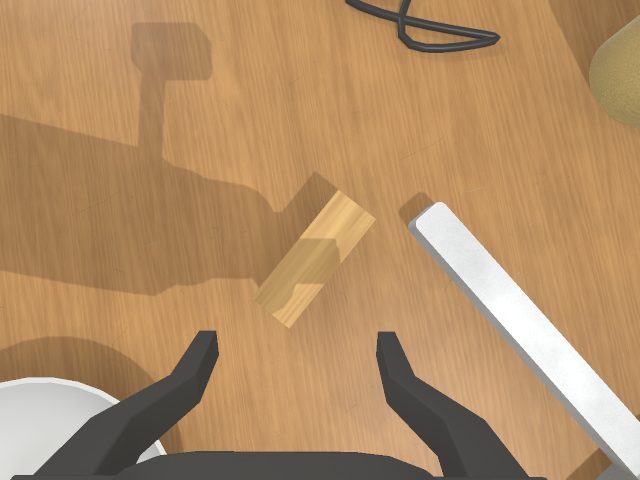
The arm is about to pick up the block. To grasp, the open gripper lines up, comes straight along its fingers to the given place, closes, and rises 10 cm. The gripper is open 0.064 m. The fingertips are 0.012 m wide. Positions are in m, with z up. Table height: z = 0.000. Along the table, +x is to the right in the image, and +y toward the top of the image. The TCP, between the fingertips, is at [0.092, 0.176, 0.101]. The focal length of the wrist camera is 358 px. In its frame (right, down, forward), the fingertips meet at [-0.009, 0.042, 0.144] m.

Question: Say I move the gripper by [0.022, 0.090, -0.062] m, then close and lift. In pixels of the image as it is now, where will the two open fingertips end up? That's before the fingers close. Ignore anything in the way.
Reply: [287, 165] and [395, 165]

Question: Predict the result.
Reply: The fingers miss it, and close on air.
